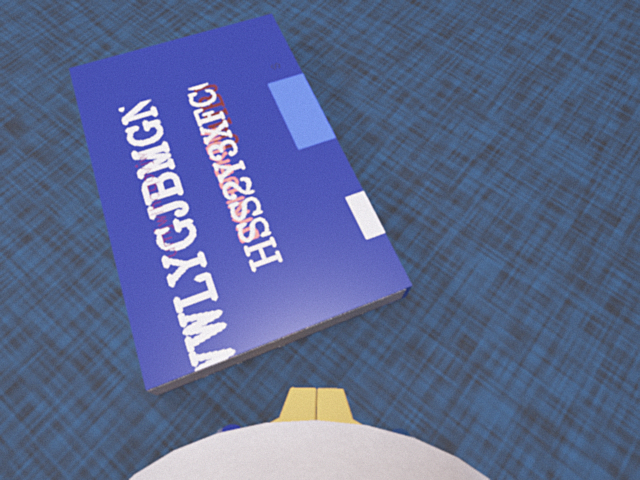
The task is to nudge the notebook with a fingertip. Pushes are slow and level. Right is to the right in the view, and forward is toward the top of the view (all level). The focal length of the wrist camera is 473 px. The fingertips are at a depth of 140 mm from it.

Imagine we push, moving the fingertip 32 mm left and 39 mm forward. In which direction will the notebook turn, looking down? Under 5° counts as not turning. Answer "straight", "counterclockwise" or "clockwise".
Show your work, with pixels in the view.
The push goes from (316, 406) to (219, 280).
In the view, it goes mostly up.
The center of mass is at (224, 173).
The push's line passes left of the center of mass.
Pushing up, left of the center of mass, turns it clockwise.
Answer: clockwise

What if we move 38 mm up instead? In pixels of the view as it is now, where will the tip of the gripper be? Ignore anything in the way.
(317, 387)
